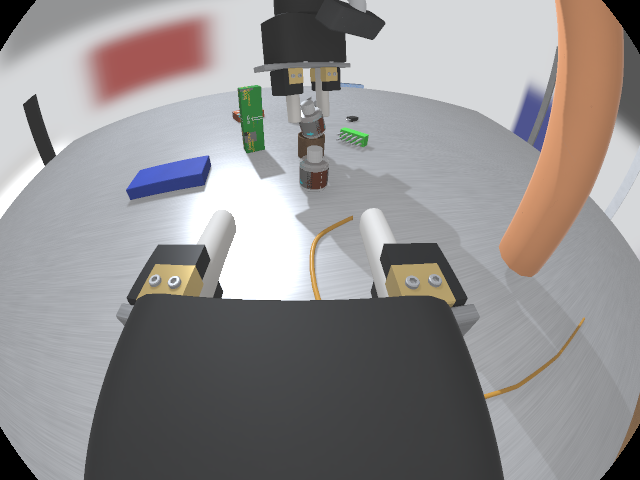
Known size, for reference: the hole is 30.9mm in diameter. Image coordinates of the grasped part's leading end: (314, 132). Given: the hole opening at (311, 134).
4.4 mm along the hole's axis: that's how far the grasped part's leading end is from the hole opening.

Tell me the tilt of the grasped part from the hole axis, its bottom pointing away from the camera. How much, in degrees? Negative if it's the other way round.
+15
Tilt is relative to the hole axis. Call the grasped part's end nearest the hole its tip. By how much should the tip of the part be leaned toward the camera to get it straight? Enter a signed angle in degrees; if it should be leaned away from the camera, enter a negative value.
15°
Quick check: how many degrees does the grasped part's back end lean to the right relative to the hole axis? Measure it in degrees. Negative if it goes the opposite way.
-14
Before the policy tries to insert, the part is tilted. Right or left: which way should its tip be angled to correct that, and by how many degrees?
Left, 14 degrees
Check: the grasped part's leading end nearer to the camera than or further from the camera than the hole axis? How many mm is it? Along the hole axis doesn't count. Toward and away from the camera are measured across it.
Hard to tell from this view: probably between 9.0 mm nearer and 7.0 mm further. A closer look or another angle would help.
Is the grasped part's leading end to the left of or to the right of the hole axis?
Right
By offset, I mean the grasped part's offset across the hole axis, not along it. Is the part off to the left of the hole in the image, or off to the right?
It's off to the right.
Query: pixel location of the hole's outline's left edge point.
(298, 134)
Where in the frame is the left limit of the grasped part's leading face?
(304, 133)
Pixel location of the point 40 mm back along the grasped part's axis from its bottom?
(306, 104)
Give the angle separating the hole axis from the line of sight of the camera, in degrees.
69 deg
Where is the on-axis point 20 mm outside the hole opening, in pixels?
(312, 119)
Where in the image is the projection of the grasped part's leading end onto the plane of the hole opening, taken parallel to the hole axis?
(314, 135)
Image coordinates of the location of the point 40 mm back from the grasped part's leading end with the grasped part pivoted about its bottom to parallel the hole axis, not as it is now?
(315, 100)
